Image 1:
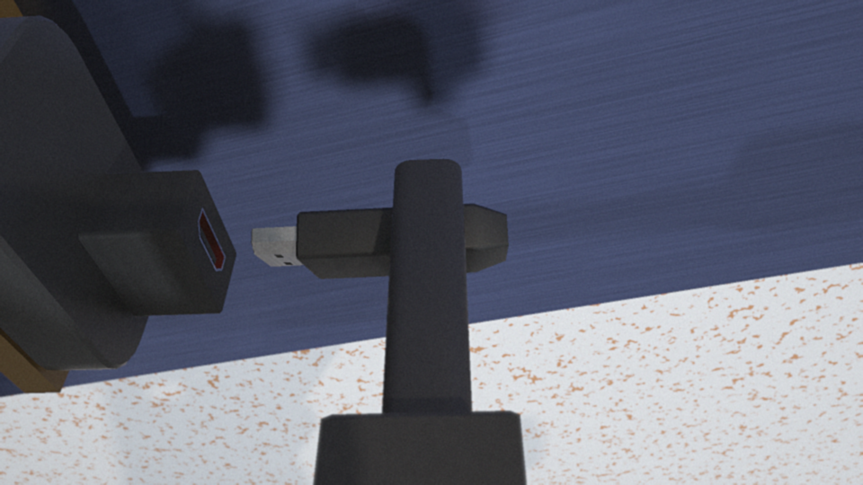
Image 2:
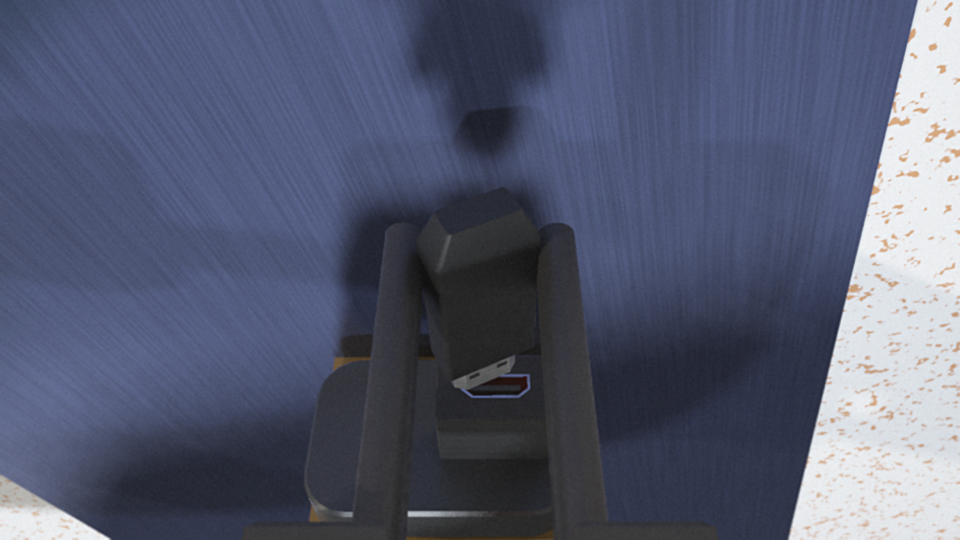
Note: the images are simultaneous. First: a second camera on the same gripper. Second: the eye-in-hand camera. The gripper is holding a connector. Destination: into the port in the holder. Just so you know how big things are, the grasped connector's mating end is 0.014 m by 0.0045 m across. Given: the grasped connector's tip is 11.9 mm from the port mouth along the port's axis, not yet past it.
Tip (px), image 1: [262, 249]
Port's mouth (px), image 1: [211, 244]
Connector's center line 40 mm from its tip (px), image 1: [468, 240]
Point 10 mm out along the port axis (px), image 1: [259, 242]
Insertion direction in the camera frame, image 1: [-1.00, 0.04, 0.04]
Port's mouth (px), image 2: [495, 386]
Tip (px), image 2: [484, 372]
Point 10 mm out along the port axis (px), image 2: [495, 361]
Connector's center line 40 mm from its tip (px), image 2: [478, 241]
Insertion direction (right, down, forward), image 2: [0.01, 0.65, 0.76]
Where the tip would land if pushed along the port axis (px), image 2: [484, 402]
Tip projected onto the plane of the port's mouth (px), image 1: [202, 251]
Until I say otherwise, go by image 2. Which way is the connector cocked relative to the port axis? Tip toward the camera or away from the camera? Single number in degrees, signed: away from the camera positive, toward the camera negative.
0
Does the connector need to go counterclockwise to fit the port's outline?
No
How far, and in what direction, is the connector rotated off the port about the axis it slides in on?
26 degrees counterclockwise
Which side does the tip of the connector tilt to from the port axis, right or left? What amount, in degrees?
Right, 1°
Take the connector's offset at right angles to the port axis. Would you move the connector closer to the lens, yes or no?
No
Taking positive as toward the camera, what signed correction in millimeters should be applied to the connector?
-4.2 mm
